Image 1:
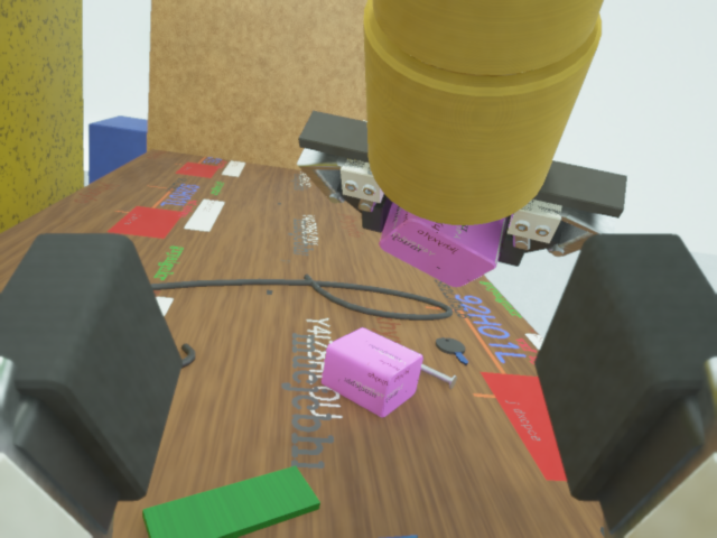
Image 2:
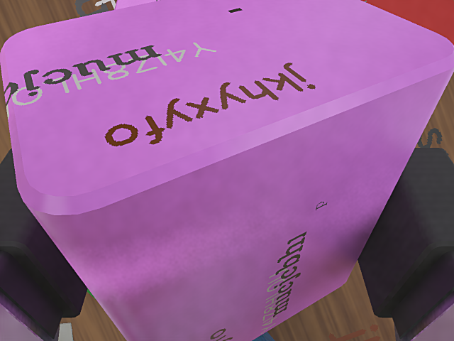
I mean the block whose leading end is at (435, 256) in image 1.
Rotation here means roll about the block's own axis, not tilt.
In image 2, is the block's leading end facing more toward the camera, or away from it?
away
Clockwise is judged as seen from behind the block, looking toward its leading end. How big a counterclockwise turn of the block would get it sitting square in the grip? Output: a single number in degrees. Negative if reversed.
-29
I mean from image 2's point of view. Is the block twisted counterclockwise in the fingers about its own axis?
yes
